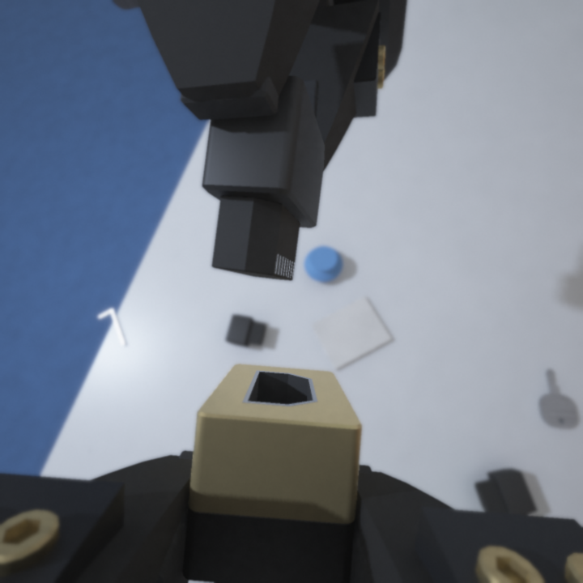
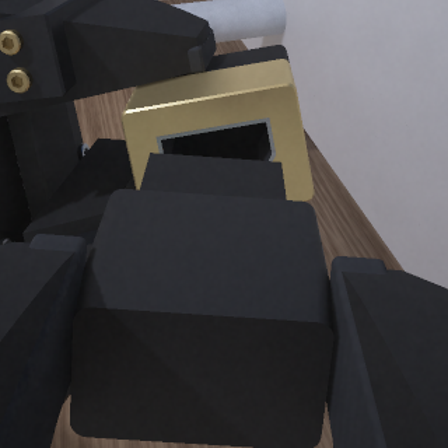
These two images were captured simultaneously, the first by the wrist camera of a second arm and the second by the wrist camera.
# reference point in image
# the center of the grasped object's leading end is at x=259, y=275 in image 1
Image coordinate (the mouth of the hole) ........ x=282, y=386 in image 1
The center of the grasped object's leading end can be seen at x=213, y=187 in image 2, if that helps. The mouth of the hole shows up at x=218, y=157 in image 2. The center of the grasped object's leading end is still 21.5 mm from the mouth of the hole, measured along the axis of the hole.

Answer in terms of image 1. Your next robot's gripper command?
Tilt the grasped object's tail end 2° left, pivoting on its leading end. Twist it 15° counterclockwise, as seen from its tail end. Shift the grasped object 6.5 mm right and 1.6 mm to the near side. Then guide it straight in.

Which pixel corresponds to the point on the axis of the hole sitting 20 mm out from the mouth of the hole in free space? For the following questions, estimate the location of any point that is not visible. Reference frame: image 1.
x=291, y=285

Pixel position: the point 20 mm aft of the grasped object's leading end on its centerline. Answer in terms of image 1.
x=271, y=177

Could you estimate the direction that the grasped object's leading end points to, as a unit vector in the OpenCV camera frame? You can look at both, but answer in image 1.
[-0.13, 0.99, -0.01]

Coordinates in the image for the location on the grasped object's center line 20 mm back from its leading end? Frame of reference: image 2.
x=206, y=287

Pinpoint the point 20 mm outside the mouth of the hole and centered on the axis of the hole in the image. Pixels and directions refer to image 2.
x=213, y=221

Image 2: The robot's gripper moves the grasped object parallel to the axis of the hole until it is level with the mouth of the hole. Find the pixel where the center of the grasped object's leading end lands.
x=218, y=124

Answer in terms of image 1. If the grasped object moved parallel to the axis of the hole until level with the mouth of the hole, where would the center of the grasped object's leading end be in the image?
x=250, y=382
